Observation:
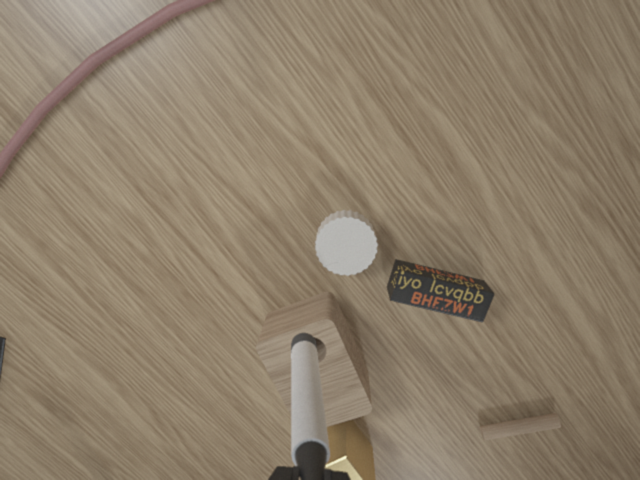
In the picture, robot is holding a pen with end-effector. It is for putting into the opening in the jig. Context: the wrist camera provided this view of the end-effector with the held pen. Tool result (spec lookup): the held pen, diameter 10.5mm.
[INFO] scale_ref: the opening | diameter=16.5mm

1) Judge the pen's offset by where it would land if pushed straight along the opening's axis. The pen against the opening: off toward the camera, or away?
toward the camera
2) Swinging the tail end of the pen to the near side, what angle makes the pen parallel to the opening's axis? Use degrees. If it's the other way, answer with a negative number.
-6
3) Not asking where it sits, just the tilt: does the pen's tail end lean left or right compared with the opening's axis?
right
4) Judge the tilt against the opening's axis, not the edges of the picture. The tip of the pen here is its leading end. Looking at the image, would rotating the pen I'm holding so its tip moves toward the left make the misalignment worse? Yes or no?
Yes
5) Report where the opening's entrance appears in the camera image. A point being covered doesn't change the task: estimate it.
(310, 350)
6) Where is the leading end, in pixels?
(303, 342)
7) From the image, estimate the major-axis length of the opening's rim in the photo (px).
33
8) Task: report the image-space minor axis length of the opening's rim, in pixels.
28
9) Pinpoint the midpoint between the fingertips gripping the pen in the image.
(311, 477)
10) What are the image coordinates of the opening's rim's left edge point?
(294, 348)
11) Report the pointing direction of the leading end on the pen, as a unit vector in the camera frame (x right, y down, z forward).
[-0.07, -0.23, 0.97]
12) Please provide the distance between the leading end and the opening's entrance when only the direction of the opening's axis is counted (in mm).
28.9
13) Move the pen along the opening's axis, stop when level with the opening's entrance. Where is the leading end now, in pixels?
(308, 310)
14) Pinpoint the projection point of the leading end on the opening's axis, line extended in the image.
(305, 387)
